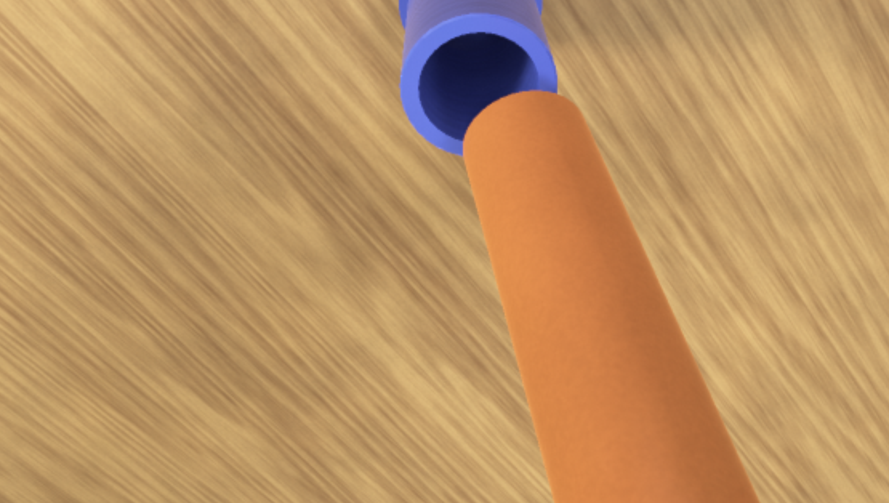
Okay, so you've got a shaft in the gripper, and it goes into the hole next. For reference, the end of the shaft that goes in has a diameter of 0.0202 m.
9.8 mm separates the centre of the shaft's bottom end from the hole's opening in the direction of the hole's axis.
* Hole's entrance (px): (479, 89)
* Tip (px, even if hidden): (522, 136)
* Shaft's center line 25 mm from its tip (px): (563, 248)
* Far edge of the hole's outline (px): (487, 142)
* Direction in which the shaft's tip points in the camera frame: [-0.18, -0.61, 0.77]
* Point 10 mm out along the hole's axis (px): (481, 115)
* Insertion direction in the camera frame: [-0.04, -0.45, 0.89]
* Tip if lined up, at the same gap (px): (481, 115)
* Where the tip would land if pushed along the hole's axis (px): (517, 109)
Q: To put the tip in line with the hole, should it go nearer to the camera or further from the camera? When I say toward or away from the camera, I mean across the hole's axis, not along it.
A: Nearer
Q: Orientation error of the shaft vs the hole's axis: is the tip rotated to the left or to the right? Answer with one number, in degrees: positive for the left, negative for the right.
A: 7
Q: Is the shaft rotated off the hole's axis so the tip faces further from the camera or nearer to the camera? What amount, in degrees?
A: 12° nearer
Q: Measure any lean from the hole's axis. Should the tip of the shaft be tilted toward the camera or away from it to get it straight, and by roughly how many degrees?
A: Away from the camera, 12°
